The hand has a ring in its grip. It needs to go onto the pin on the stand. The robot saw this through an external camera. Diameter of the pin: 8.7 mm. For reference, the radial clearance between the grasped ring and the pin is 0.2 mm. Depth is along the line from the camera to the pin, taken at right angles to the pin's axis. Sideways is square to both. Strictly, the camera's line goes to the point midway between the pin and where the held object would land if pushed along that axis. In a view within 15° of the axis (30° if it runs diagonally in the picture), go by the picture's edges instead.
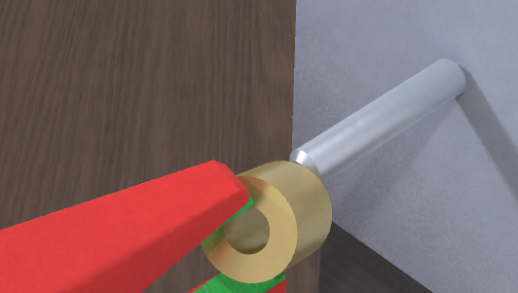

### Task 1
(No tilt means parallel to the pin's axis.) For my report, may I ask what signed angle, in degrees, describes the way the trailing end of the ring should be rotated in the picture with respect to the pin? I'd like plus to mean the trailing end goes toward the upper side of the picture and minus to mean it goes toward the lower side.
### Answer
-3.1°
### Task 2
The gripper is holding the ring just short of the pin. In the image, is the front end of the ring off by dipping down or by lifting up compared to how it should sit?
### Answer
down
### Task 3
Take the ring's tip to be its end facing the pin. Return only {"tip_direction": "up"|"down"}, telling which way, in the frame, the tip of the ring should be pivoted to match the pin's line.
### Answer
{"tip_direction": "up"}
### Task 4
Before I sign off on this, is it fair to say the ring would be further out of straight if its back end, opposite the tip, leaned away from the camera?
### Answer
No
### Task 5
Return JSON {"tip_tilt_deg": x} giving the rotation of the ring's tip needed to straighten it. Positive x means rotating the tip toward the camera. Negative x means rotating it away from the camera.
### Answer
{"tip_tilt_deg": 34.5}
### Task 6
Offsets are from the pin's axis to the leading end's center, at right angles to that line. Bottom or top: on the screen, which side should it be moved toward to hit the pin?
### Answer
top
